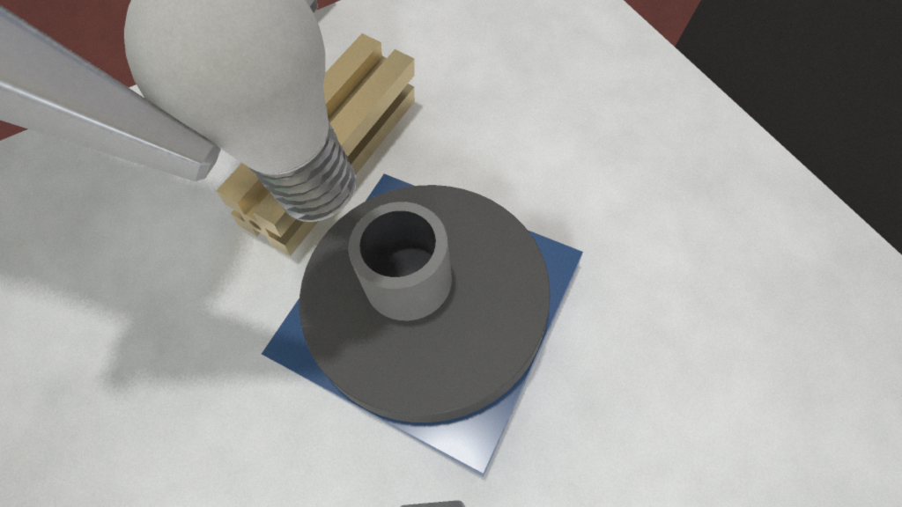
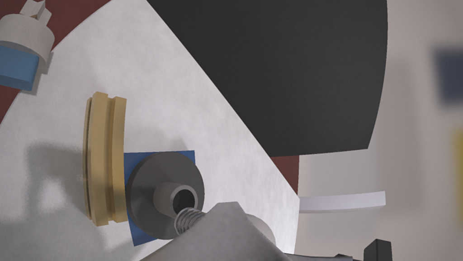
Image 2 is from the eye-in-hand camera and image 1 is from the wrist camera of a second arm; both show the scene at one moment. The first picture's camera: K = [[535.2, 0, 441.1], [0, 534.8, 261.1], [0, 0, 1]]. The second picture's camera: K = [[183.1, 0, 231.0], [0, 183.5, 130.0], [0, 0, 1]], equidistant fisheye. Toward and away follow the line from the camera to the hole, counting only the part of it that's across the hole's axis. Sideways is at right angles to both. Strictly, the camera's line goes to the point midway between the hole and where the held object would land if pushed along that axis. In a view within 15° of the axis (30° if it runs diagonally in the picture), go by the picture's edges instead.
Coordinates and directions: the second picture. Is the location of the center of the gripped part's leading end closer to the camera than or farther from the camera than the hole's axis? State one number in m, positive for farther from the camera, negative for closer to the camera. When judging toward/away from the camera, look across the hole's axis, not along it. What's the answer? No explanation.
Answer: -0.015
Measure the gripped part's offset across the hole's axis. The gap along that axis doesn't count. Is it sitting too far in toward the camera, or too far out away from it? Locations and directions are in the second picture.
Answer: Too far in toward the camera
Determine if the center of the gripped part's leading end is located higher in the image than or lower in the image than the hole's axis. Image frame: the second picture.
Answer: Lower
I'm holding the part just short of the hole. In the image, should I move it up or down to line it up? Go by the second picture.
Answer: up
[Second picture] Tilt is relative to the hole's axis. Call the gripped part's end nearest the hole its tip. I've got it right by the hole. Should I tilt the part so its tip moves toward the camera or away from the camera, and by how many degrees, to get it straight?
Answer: Tip toward the camera, 4°
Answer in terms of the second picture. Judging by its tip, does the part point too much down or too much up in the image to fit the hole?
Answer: up
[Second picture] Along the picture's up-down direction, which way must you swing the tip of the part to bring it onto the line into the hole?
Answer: Downward
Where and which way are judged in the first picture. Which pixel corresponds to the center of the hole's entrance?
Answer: [397, 242]
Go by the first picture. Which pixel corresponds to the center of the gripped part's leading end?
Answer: [319, 189]
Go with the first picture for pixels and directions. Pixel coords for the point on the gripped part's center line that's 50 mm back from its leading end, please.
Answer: [239, 67]
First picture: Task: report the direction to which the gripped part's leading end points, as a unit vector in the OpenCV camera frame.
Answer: [0.18, 0.46, 0.87]
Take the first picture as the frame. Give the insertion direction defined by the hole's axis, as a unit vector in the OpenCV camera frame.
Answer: [0.07, 0.46, 0.88]
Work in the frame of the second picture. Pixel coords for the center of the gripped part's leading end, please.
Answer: [187, 222]
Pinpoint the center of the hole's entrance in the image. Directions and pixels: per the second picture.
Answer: [184, 203]
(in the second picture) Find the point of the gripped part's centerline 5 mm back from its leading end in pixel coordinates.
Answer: [191, 224]
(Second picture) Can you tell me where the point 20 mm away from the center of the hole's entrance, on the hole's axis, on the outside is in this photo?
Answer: [198, 206]
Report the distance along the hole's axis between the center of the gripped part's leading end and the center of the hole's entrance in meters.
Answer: 0.029 m
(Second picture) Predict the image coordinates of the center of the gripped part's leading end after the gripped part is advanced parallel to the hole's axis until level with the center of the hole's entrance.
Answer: [167, 214]
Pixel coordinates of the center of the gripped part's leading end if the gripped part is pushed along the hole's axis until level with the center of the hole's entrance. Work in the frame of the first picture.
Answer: [340, 234]
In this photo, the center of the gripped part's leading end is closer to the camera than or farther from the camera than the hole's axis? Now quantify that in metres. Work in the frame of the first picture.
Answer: Farther, 0.011 m
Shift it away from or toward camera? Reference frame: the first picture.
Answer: Toward
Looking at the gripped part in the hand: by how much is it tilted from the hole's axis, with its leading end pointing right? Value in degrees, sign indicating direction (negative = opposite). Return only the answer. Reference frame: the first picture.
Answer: 6
